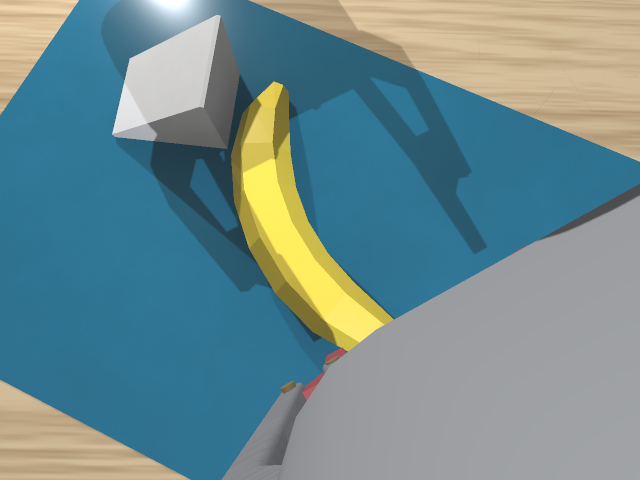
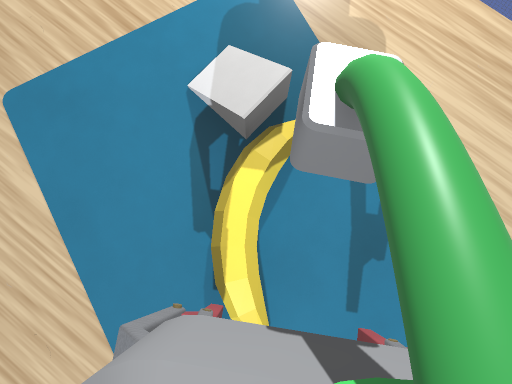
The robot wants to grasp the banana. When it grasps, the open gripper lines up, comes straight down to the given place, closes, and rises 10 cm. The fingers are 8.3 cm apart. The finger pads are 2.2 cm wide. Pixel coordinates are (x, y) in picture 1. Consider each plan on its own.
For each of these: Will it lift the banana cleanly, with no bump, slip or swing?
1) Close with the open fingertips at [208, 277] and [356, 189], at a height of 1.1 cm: Yes
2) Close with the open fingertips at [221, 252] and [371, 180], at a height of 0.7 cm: Yes
